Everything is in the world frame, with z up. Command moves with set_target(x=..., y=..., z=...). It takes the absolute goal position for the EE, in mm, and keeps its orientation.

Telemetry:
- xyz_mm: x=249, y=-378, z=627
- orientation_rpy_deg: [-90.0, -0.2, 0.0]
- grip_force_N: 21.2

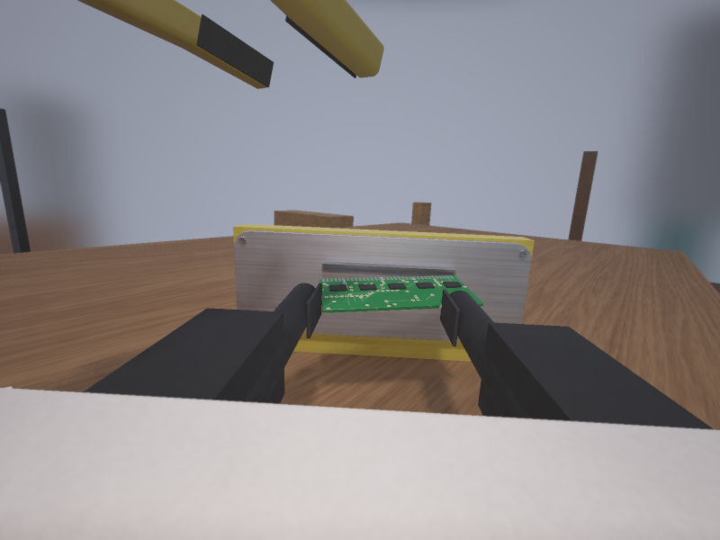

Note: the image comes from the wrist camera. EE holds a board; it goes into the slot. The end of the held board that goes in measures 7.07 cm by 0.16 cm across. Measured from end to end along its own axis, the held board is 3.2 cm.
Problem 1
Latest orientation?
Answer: [-90.0, -0.2, 0.0]

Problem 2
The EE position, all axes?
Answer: x=249, y=-378, z=627

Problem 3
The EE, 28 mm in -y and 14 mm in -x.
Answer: set_target(x=235, y=-406, z=627)
